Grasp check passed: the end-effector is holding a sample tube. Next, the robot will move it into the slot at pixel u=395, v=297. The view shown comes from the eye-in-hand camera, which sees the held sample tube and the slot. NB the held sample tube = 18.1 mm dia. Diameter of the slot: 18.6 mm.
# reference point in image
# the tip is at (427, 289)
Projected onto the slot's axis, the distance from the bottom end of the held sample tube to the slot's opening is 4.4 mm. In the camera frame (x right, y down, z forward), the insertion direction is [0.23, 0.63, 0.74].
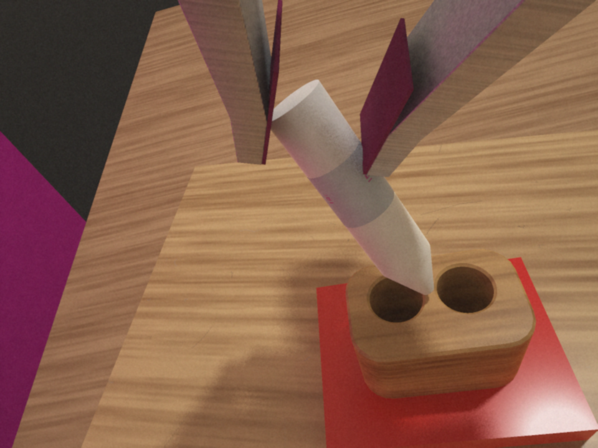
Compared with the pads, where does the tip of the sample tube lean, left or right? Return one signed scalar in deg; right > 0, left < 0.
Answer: +43

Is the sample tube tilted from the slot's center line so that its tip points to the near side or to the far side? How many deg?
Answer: near side, 15°

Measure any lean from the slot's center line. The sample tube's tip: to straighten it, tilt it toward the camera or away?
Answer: Away, by 15°.
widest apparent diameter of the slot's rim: 54 px
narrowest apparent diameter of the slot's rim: 46 px
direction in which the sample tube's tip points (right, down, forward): [0.59, 0.71, 0.40]
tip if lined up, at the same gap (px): (394, 291)
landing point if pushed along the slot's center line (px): (427, 296)
